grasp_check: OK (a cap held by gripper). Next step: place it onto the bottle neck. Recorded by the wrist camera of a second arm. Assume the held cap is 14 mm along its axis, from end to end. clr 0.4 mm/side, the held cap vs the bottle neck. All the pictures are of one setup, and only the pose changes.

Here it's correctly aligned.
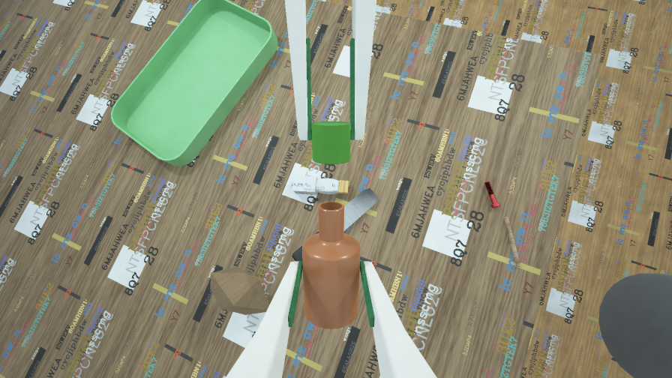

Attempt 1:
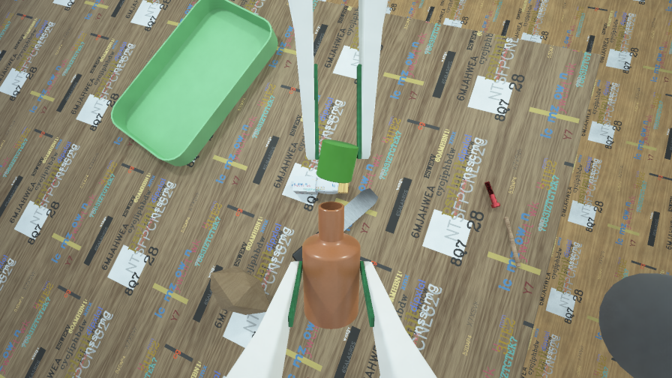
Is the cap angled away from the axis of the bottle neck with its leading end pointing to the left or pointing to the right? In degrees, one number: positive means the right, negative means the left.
-11
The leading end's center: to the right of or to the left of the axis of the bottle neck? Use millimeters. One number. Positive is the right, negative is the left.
1
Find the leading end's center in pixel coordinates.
(333, 177)

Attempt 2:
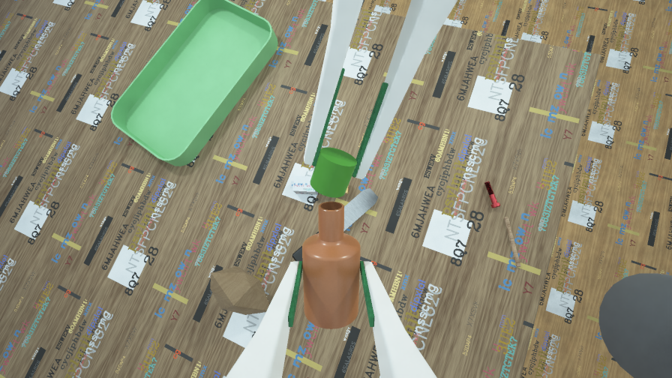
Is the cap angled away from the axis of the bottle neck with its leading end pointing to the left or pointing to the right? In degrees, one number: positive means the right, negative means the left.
-18
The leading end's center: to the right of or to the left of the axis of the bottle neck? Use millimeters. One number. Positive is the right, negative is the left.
-2
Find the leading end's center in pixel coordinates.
(327, 187)

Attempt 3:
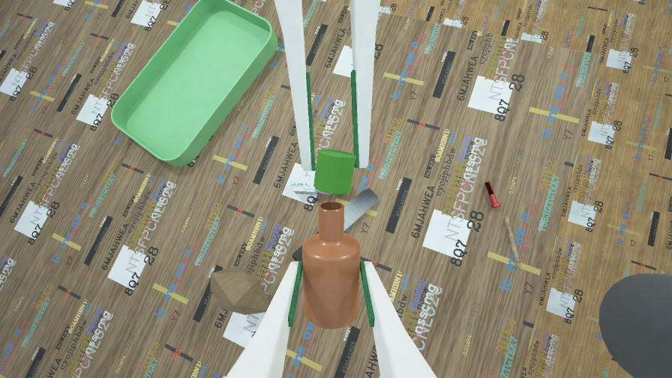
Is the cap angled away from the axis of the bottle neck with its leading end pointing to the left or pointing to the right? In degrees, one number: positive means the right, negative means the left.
-8
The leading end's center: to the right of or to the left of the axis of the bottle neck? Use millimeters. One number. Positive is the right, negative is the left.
0
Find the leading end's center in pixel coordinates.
(331, 188)

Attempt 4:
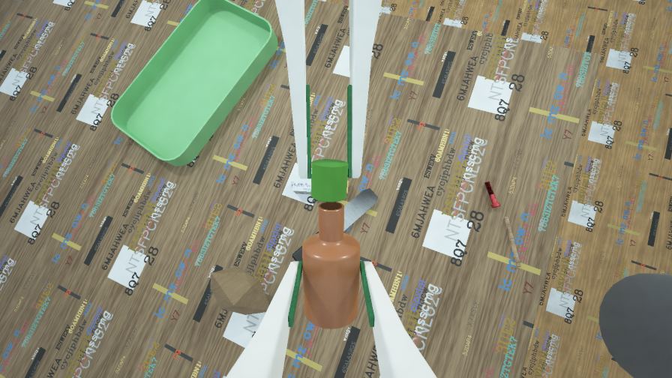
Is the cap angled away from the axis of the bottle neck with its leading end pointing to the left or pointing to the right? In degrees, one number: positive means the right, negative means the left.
-2
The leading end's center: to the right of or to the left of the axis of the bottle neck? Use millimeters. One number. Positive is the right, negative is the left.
-1
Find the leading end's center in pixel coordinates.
(328, 196)

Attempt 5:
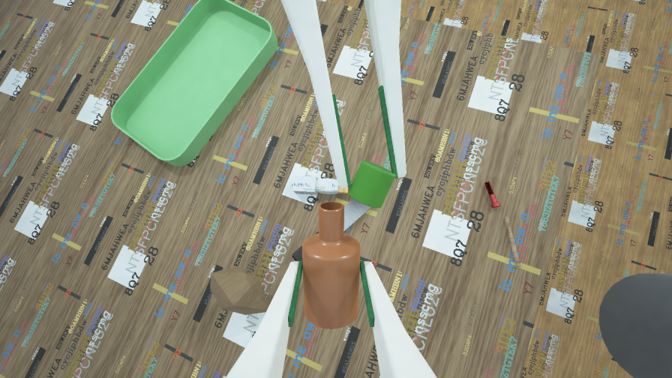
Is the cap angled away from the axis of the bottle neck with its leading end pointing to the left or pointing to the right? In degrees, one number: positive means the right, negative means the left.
-21
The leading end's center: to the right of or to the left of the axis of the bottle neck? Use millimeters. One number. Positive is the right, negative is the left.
14
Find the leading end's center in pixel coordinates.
(364, 199)

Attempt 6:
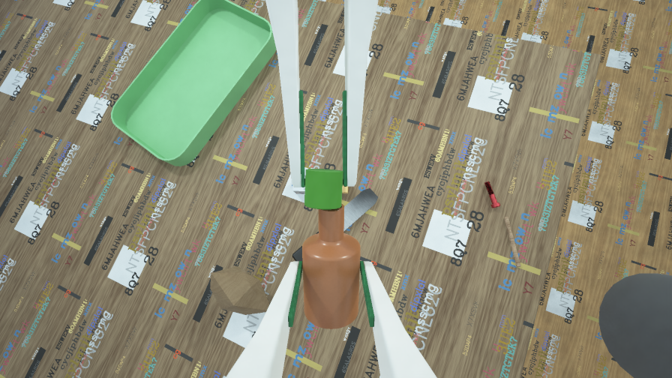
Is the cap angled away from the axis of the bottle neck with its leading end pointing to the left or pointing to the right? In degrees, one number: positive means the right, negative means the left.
-3
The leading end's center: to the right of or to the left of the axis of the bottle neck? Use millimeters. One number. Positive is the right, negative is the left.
-3
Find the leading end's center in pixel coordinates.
(322, 205)
